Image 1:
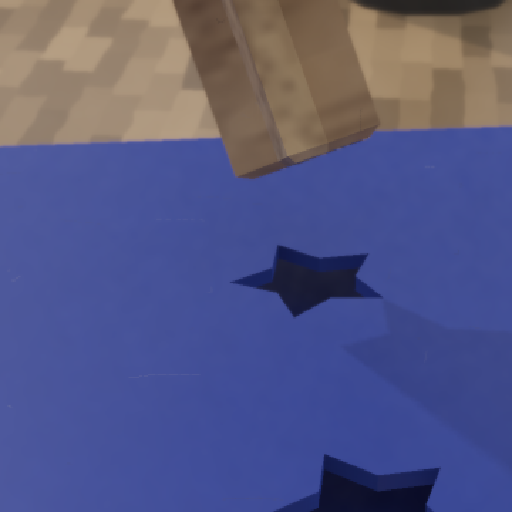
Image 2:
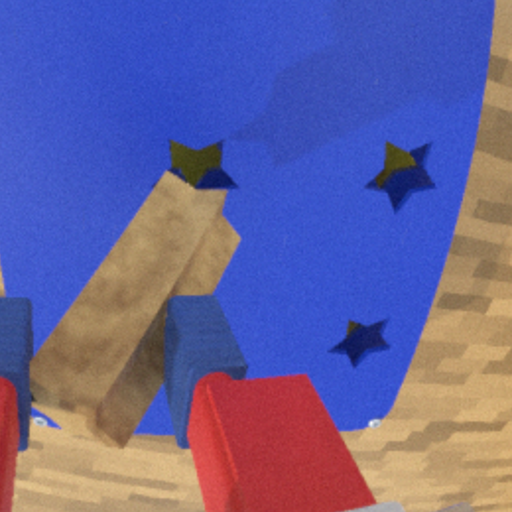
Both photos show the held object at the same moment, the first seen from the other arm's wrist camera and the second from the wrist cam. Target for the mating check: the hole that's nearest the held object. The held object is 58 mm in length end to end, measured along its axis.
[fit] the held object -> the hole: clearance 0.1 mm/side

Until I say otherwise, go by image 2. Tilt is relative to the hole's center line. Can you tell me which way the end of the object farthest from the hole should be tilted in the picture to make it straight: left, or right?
Right

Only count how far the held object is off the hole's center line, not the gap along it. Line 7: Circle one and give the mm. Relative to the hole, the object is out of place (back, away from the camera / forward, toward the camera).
Forward, toward the camera, 1.0 mm

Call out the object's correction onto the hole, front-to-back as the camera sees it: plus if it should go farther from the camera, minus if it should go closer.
+1.0 mm

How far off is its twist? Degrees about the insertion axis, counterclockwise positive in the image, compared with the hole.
-3.5

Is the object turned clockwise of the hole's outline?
Yes.

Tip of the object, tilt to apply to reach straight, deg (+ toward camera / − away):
-15.7°

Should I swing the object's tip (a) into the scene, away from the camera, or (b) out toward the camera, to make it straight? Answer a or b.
a

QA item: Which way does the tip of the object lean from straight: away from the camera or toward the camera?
The tip leans 15.7° toward the camera.
